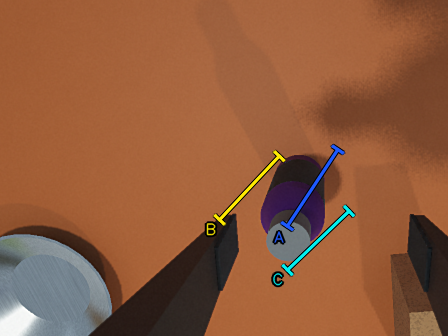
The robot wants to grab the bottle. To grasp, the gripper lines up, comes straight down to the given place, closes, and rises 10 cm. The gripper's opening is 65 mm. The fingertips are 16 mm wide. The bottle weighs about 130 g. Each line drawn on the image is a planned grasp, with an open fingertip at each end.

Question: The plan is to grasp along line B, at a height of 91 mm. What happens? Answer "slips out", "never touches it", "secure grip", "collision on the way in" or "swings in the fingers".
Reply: never touches it
